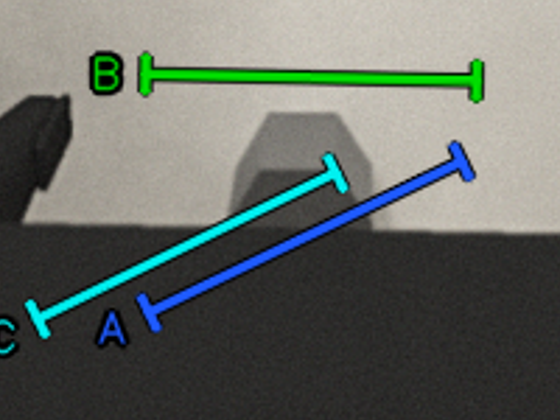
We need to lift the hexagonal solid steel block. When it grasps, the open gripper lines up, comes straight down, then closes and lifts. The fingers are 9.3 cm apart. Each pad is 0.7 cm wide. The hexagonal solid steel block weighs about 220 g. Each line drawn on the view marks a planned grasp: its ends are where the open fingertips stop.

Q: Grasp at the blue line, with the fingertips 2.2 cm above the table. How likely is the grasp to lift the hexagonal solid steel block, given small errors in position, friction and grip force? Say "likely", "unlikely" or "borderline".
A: likely
